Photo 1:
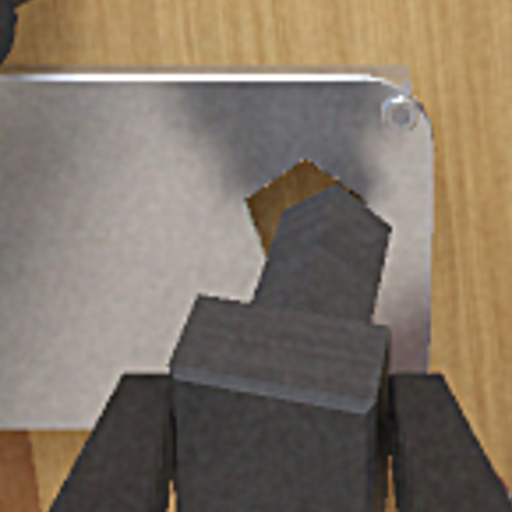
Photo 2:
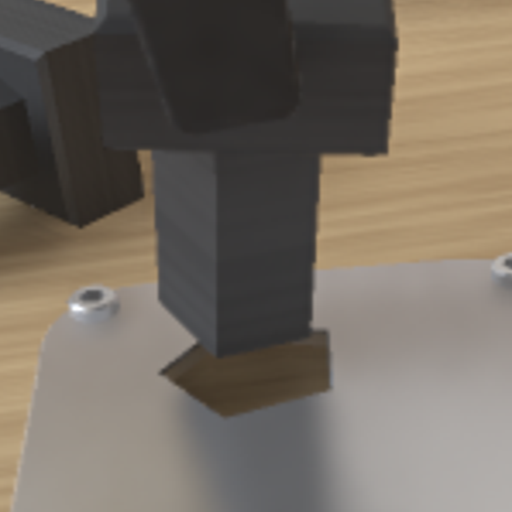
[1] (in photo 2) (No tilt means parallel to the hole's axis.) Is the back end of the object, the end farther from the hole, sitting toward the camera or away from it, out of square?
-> Toward the camera
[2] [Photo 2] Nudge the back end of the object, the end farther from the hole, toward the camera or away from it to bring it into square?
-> Away from it
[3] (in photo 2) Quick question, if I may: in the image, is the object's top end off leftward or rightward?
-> It is off 6° rightward.
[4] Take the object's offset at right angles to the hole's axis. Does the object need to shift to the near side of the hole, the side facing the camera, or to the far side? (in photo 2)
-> near
